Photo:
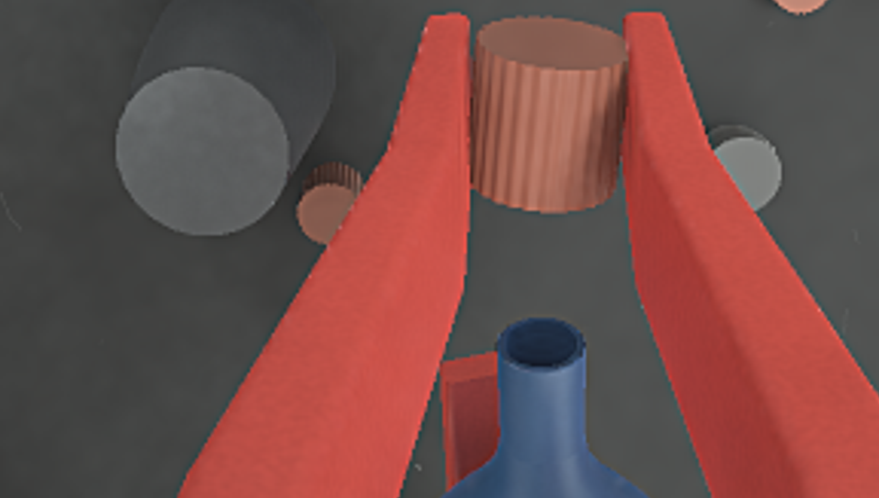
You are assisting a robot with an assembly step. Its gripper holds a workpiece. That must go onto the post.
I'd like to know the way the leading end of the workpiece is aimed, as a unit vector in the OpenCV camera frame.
[-0.11, 0.93, 0.34]

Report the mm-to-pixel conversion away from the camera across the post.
5.2

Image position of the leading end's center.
(540, 178)

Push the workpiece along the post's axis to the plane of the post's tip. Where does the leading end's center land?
(542, 328)

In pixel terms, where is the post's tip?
(540, 343)

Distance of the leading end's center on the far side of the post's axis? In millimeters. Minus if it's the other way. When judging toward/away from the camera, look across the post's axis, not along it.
2.9

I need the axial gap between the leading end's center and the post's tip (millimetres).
21.9 mm

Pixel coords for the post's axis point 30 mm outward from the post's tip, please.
(538, 129)

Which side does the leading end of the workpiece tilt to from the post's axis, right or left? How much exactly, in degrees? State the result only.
left, 6.0°

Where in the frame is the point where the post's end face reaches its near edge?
(541, 372)

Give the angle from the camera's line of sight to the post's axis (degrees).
50.5°

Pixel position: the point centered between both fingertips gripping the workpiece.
(546, 84)

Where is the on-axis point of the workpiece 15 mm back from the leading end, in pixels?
(553, 54)

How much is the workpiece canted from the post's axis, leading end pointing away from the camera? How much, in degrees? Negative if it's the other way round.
-7.5

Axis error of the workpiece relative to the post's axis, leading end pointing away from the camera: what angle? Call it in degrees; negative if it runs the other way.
-7.5
